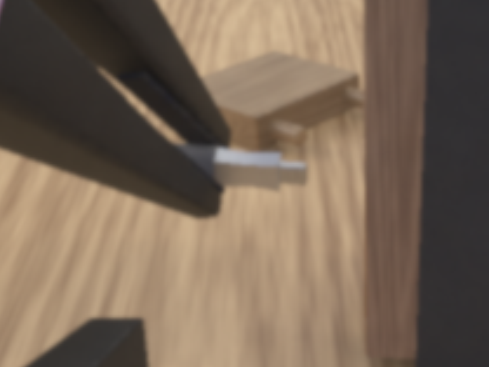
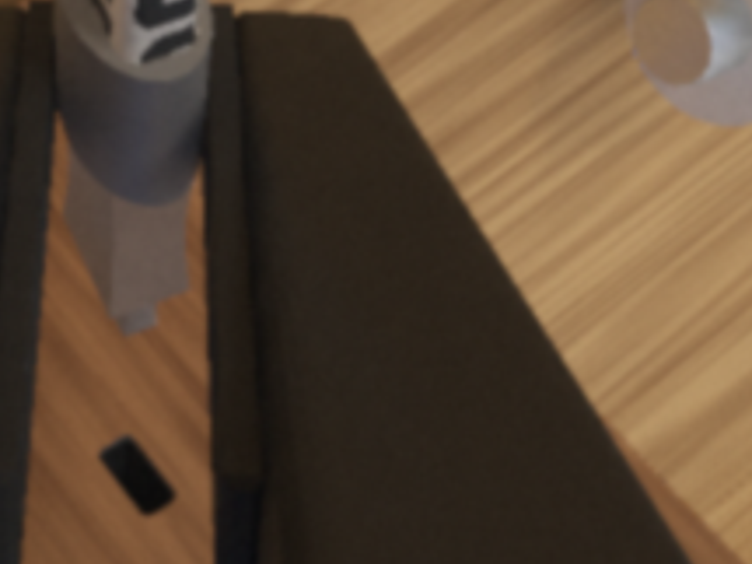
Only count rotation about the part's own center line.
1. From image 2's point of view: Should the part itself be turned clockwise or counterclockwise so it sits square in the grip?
Clockwise
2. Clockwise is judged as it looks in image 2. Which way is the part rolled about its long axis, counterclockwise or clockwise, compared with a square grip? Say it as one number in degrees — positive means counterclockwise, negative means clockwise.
24
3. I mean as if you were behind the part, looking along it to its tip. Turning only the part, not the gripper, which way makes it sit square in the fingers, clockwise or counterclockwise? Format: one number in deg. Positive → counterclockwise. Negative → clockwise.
-24
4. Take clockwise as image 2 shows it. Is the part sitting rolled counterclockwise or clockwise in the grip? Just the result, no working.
Counterclockwise
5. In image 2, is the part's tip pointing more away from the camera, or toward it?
Away
